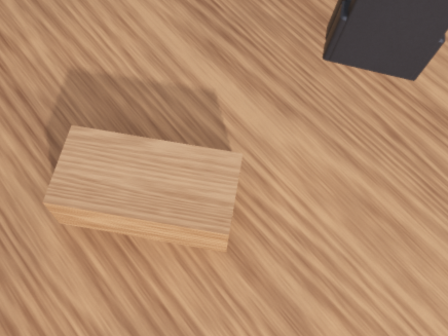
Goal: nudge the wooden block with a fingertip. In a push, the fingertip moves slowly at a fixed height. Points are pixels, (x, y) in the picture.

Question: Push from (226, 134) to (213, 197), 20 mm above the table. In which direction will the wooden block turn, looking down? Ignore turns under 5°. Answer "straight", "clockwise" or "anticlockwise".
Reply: clockwise
